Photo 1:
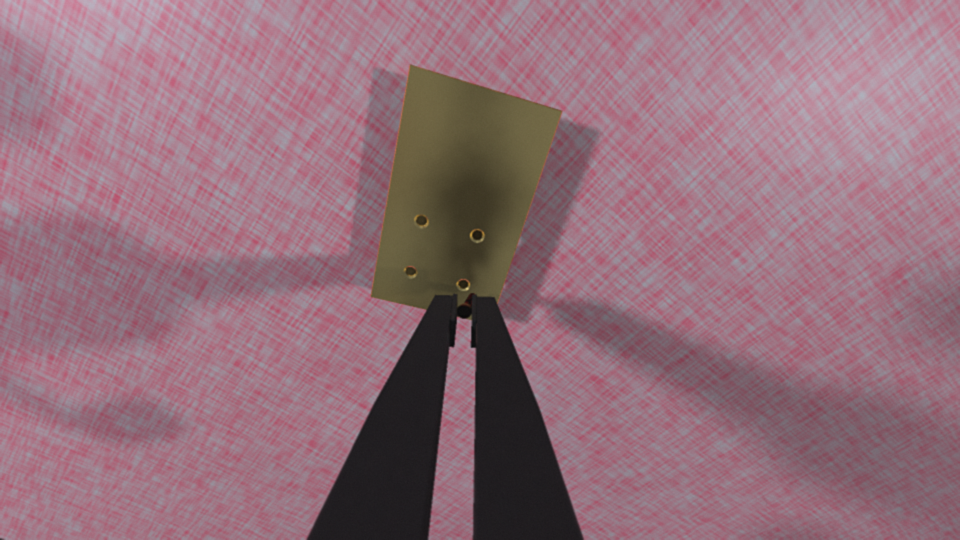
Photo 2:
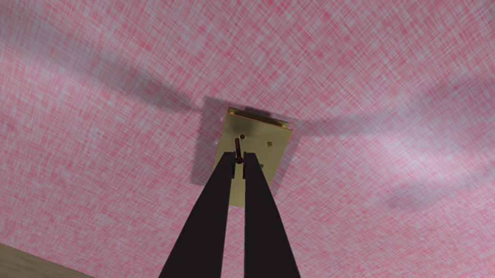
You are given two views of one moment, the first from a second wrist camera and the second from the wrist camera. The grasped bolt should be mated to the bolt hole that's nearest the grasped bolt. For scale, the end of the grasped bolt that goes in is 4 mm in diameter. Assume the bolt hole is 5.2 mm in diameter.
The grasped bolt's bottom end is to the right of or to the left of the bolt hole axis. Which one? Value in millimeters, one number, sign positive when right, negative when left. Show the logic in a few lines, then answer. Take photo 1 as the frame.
Leading end at (472, 296), bolt hole at (463, 285)
Gap along the axis ≈ 8.2 mm
Pushed straight in, it lands at (472, 288)
Its miss has a component of 9.7 px right
Scale that way ≈ 2.02 px/mm
Offset = 9.7 / 2.02 = 4.8 mm
So: 4.8

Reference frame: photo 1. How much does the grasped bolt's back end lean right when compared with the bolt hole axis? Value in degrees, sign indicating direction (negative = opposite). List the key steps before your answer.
Leading end at (472, 296)
20 mm back along its center line: (466, 307)
If it were straight, that would be at (471, 319)
The difference has a component of 6.2 px left
At about 2.35 px/mm, that's 6.2 / 2.35 = 2.6 mm
Its back end leans asin(2.6 / 20) = 7° that way, so its leading end points right
So: -7

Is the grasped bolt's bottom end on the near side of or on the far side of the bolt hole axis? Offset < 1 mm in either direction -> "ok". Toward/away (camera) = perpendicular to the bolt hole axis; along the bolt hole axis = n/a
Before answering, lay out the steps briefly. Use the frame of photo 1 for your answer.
Photo 1: leading end at (472, 296), bolt hole at (463, 285)
Photo 2: leading end at (236, 139), bolt hole at (242, 137)
Let g be the gap along the axis, d the offset away from photo 1's camera, and s the offset to the right in photo 1
s ≈ 4.8 mm
In photo 1 it looks 5.1 mm out along the axis: 0.46 g + 0.89 d - 0.03 s = 5.1
In photo 2 it looks 2.0 mm out along the axis: 0.44 g - 0.9 d - 0.01 s = 2.0
Solving: g = 8.1 mm, d = 1.7 mm
So: far side

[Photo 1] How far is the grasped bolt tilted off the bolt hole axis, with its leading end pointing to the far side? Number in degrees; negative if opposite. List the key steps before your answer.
If it were straight, the grasped bolt would be seen about 29° from end-on
It's seen about 15° from end-on
Its back end leans 29 - 15 = 14° to the near side, so its leading end points to the far side
So: 14
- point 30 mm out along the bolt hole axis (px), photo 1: (460, 317)
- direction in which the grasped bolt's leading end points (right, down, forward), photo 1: [0.12, -0.18, 0.98]
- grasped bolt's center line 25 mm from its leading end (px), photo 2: (239, 160)
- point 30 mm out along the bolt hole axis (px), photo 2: (241, 153)
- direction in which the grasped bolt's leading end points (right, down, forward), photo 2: [-0.12, -0.67, 0.74]
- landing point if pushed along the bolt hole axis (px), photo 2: (237, 135)

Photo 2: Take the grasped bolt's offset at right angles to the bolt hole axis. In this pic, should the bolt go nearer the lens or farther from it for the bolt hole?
Farther

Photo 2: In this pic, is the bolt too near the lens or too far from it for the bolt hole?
Too near
